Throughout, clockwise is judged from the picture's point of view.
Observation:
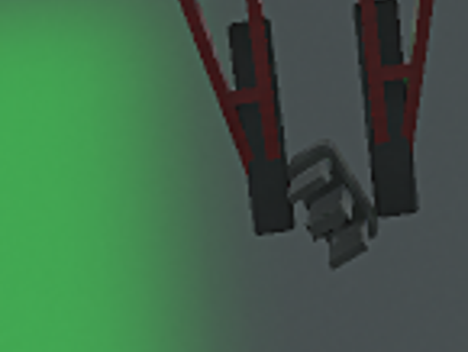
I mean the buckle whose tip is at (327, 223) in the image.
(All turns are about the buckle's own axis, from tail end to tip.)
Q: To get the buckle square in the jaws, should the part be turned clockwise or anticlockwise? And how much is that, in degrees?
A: clockwise, 24.2°

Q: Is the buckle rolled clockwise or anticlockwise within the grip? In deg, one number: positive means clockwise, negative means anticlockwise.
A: -24.2
